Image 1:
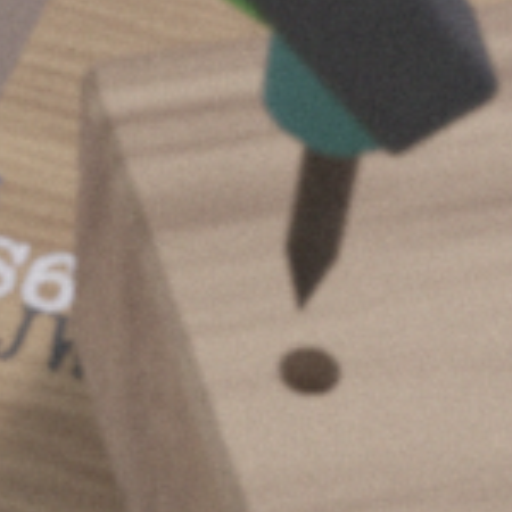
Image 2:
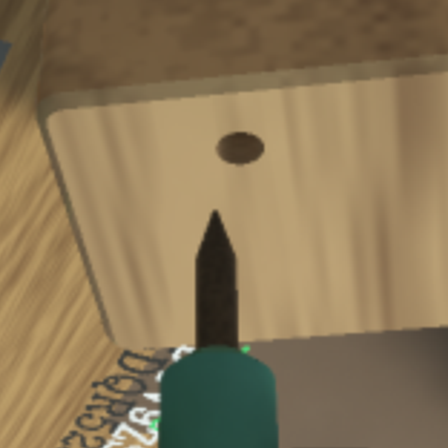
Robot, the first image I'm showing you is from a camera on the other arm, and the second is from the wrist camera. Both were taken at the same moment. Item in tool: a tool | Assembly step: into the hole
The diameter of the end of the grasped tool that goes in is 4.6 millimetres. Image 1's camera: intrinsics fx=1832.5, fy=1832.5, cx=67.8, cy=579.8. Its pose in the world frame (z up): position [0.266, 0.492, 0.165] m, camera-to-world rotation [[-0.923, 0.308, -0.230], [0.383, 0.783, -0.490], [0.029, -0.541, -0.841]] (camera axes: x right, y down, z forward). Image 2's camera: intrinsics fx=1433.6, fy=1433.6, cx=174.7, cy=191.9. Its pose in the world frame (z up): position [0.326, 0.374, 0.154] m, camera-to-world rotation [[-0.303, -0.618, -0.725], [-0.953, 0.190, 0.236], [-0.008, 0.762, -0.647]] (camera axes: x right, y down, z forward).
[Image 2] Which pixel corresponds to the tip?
(215, 211)
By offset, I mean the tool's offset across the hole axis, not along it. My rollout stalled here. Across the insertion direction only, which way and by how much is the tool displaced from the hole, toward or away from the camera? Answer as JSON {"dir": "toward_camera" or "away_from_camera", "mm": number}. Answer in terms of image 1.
{"dir": "toward_camera", "mm": 4}
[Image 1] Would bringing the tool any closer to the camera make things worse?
Yes
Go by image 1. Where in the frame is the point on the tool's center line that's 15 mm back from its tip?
(327, 175)
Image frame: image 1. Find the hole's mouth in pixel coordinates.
(309, 371)
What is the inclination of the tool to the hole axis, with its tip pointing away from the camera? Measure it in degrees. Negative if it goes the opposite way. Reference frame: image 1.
0
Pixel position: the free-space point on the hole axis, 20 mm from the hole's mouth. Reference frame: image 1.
(344, 211)
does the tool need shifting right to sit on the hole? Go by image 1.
yes
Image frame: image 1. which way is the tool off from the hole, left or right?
left
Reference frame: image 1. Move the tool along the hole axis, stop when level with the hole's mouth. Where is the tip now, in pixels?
(281, 400)
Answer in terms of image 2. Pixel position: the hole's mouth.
(240, 148)
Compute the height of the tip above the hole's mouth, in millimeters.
12 mm
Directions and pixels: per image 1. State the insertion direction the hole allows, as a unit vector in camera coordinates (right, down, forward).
[-0.03, 0.54, 0.84]
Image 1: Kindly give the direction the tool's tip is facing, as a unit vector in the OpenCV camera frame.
[-0.03, 0.54, 0.84]
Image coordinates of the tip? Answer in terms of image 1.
(300, 307)
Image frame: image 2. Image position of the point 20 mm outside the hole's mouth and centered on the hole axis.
(244, 283)
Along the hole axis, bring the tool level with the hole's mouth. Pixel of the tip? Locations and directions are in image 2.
(214, 131)
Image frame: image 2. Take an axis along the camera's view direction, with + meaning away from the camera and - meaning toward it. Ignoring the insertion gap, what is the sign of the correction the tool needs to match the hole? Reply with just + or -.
+
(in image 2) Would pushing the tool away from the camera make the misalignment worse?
No
